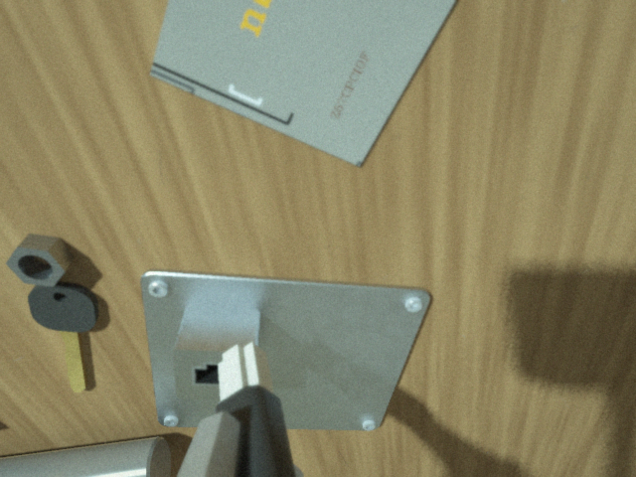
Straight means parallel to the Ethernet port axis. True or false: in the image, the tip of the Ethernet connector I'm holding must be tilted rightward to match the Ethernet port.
True

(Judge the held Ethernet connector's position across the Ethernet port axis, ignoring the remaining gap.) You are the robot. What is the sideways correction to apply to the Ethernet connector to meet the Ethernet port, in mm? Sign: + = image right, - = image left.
-6.9 mm

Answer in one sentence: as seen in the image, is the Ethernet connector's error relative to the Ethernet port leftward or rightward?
Its error is rightward.

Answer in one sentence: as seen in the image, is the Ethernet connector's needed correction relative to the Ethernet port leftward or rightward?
Its needed correction is leftward.

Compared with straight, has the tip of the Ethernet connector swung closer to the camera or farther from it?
farther

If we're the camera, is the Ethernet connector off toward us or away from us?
toward us

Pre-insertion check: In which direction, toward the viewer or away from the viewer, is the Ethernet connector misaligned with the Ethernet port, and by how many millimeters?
Toward the viewer, 13.4 mm

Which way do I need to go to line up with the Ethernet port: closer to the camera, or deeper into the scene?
Deeper into the scene.

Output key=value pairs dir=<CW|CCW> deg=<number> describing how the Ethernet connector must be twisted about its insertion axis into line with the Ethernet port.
dir=CW deg=40

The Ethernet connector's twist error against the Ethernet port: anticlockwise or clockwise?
The twist error is anticlockwise.

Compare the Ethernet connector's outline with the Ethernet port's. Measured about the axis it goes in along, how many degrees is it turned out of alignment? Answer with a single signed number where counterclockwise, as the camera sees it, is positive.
+40 degrees
